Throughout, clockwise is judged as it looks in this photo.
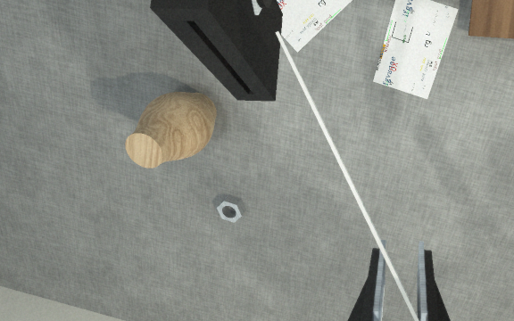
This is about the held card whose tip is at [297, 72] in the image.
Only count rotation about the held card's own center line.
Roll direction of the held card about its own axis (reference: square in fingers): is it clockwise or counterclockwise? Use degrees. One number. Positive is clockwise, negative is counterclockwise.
0
